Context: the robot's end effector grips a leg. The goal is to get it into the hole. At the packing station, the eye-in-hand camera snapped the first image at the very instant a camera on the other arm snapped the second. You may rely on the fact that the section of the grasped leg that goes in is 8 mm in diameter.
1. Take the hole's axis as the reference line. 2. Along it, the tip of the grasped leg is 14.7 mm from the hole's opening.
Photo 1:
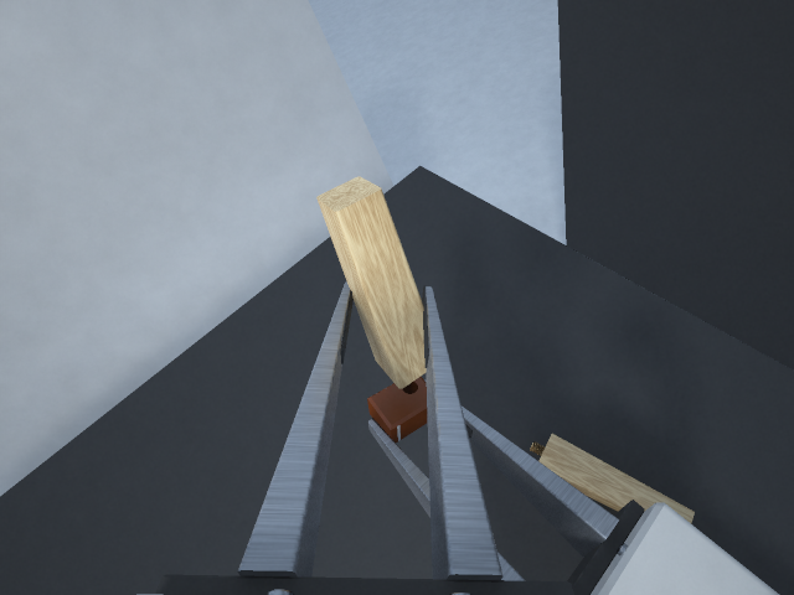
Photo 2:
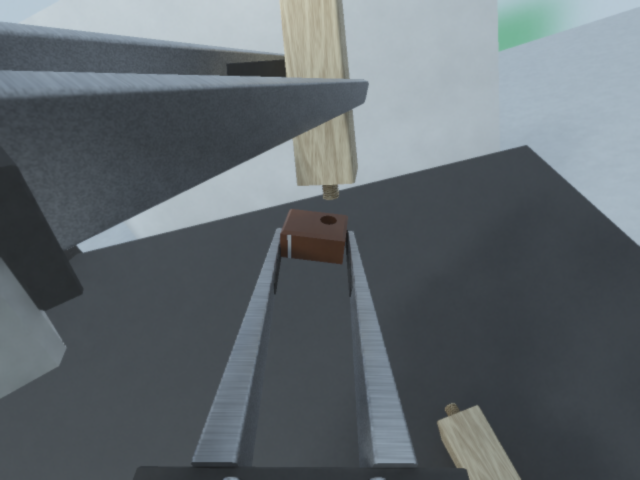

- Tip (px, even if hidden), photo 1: (412, 372)
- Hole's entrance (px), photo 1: (410, 387)
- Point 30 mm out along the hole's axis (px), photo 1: (408, 349)
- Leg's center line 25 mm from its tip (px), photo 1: (401, 339)
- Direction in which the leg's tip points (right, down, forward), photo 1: [0.23, 0.72, 0.65]
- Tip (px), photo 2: (331, 197)
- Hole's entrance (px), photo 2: (328, 220)
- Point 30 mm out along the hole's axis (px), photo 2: (332, 164)
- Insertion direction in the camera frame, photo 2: [-0.07, 0.79, 0.60]
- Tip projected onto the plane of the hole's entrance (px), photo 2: (329, 222)
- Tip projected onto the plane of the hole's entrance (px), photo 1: (413, 389)
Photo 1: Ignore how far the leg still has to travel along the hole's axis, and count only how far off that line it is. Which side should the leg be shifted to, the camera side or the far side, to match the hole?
The far side, 1.7 mm.
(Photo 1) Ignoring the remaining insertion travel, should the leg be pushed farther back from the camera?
Yes.
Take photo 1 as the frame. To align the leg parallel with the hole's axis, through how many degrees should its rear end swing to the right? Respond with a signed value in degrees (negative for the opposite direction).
12
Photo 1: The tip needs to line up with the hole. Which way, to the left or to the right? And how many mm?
1.7 mm left
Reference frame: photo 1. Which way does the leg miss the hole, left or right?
right
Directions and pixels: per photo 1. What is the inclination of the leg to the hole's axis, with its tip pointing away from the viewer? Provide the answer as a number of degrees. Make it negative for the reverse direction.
0
